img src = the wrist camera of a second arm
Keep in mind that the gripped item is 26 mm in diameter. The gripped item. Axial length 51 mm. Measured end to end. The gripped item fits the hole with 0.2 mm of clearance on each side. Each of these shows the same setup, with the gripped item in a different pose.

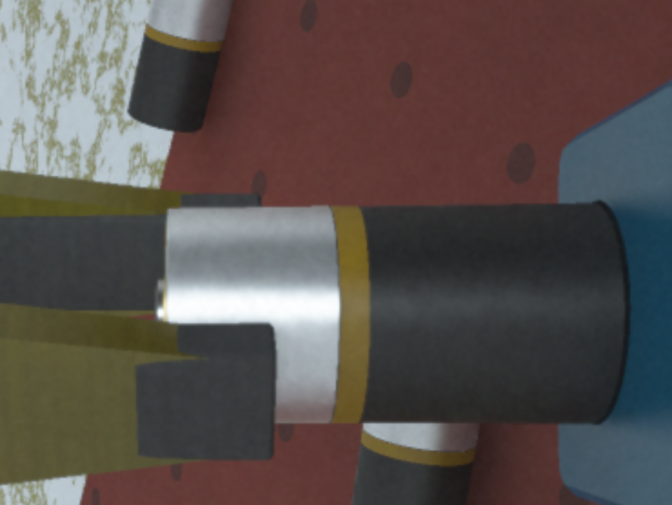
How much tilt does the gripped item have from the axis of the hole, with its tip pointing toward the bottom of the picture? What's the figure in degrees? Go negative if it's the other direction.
0
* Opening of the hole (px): (594, 312)

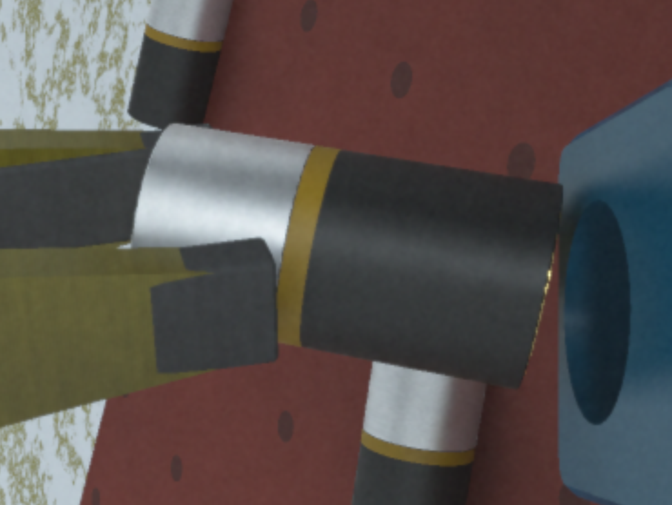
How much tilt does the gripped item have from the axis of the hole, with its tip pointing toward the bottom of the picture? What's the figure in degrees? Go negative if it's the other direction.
11
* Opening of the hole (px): (594, 312)

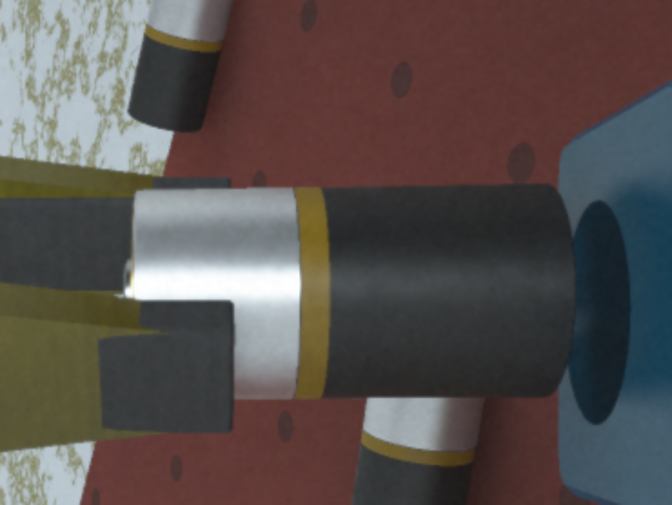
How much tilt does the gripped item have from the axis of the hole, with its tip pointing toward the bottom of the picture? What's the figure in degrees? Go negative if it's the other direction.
0
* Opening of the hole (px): (594, 312)

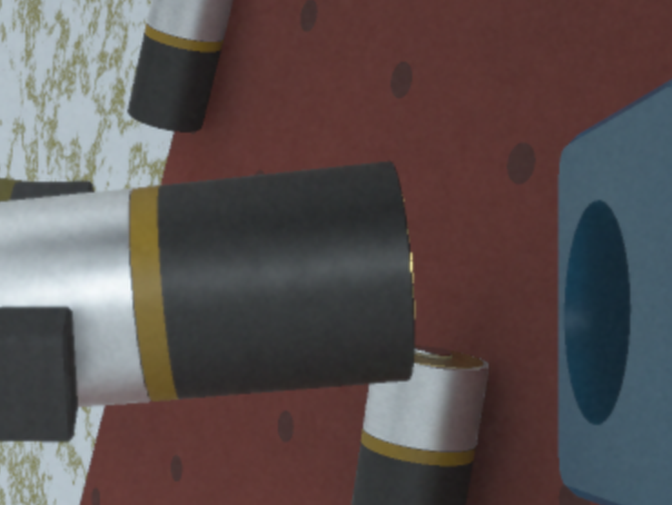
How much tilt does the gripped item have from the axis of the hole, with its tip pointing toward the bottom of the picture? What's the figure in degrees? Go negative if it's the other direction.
-5
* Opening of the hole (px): (594, 312)

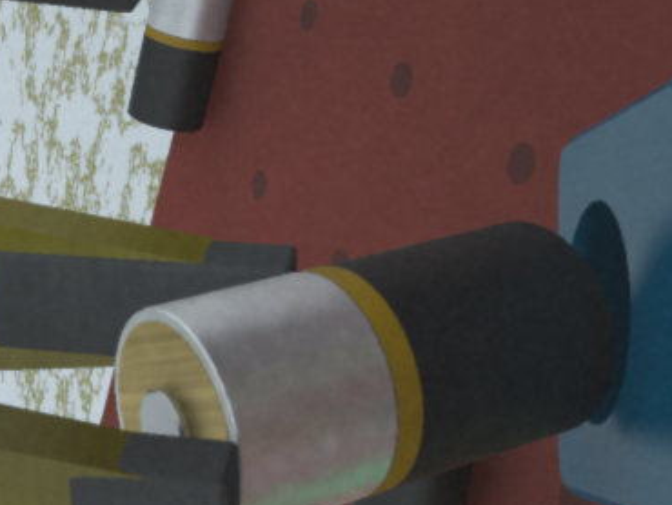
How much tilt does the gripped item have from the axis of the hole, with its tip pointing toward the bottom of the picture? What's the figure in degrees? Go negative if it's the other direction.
-12
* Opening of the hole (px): (594, 312)

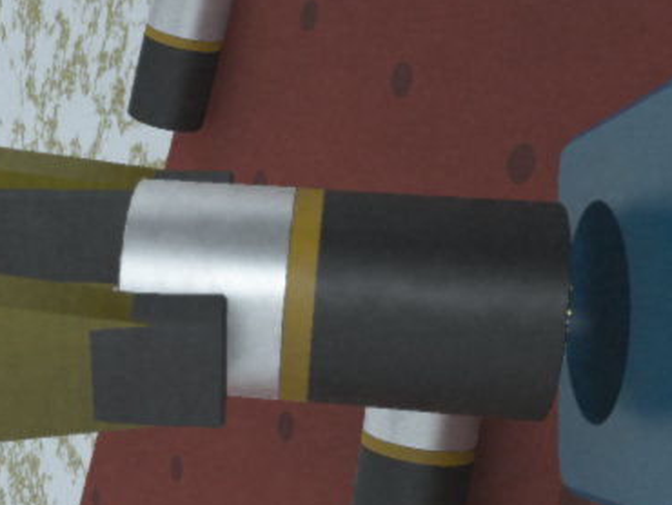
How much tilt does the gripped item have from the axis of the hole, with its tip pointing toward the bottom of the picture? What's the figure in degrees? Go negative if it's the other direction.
4
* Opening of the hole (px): (594, 312)

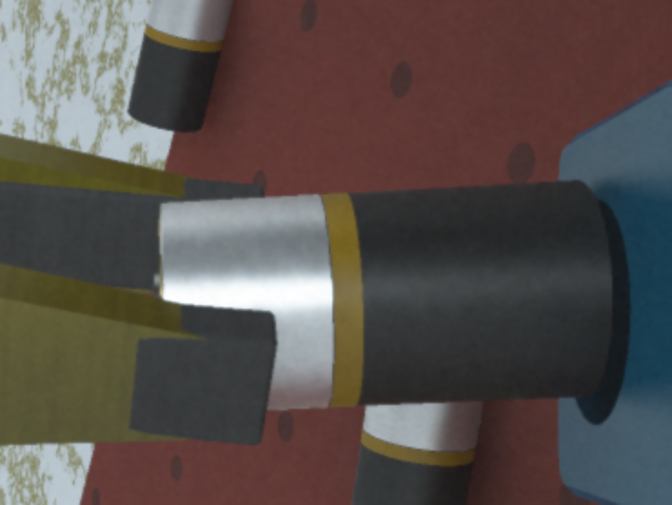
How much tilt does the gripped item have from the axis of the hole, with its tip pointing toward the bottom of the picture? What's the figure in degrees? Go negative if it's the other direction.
-3
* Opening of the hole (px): (594, 312)

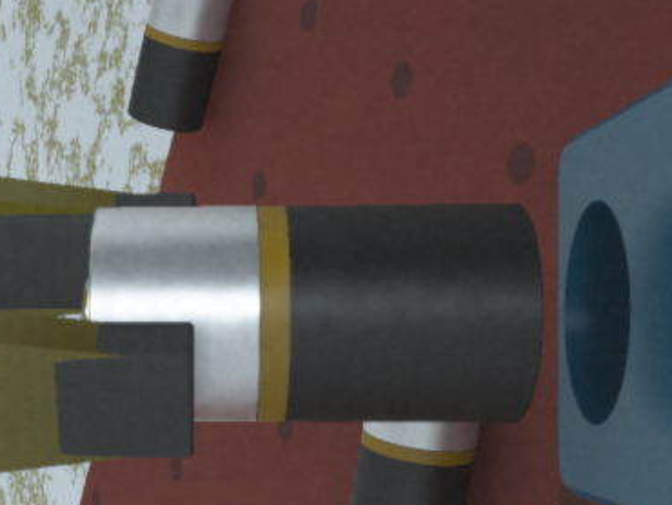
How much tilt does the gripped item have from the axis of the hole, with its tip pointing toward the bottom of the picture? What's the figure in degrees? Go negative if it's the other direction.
0
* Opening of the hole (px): (594, 312)
